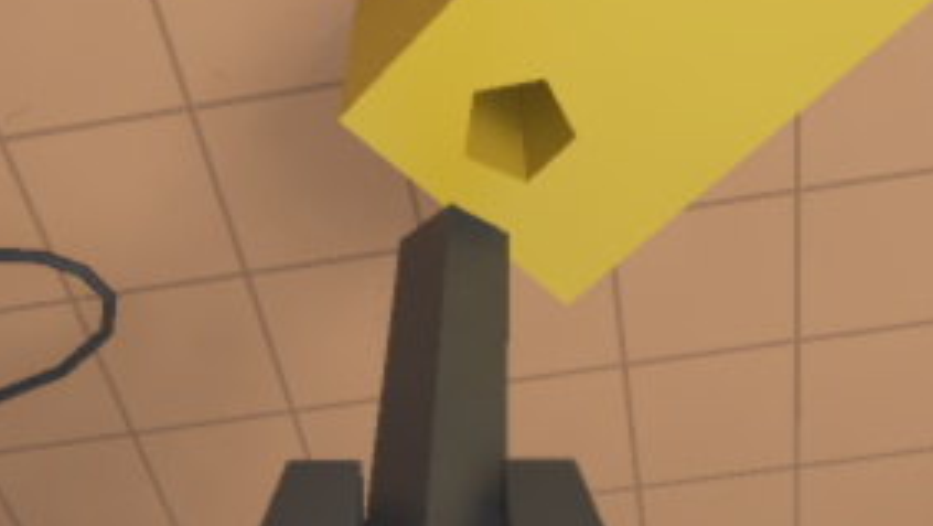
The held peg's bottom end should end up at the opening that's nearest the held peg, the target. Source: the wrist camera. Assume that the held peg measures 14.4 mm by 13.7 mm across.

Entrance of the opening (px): (517, 130)
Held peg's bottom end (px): (456, 251)
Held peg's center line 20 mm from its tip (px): (450, 348)
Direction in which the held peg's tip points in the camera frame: [0.03, -0.68, 0.73]
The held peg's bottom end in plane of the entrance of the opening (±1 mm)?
No
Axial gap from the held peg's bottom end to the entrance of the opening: 11 mm
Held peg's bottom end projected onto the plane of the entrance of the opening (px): (456, 208)
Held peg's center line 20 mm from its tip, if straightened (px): (457, 342)
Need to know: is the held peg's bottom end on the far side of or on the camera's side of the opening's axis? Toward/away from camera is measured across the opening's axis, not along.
Far side
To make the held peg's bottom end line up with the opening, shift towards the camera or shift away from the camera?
Towards
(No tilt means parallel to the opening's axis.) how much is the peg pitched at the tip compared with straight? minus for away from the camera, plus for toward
+3°
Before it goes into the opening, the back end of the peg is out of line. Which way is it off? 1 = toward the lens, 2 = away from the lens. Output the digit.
2
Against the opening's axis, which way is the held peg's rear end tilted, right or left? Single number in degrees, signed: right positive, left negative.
-3
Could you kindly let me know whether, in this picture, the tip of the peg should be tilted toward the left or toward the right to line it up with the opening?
The tip should be tilted toward the left.
